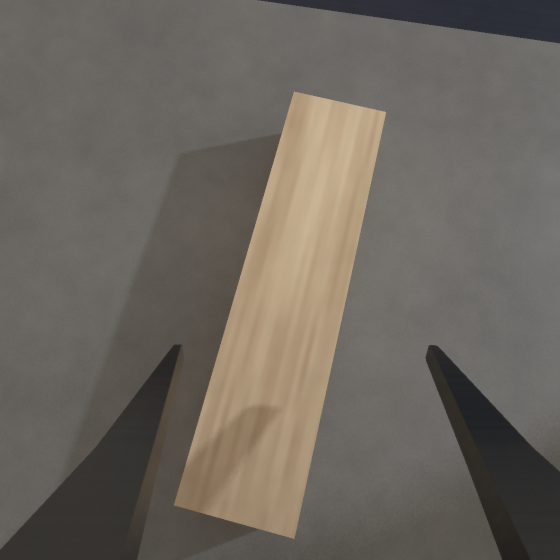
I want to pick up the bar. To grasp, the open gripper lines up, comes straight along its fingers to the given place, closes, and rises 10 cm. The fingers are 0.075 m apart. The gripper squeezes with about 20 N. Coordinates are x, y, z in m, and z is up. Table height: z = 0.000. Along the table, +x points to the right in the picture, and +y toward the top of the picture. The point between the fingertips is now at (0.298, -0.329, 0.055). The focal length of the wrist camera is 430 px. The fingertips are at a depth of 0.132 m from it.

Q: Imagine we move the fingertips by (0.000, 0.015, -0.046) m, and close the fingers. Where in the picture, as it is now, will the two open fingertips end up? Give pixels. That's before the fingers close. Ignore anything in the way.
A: (206, 327) and (385, 328)

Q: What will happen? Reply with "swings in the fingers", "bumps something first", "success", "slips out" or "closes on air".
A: success
